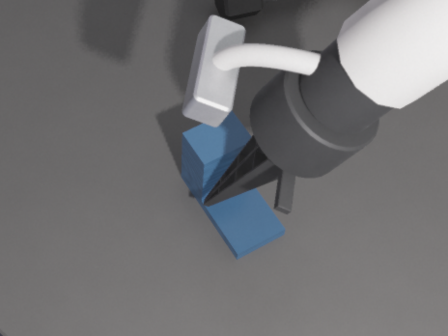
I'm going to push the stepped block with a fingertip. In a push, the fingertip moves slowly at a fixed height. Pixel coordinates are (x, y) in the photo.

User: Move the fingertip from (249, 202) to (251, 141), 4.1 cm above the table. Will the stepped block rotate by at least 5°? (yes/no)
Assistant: yes
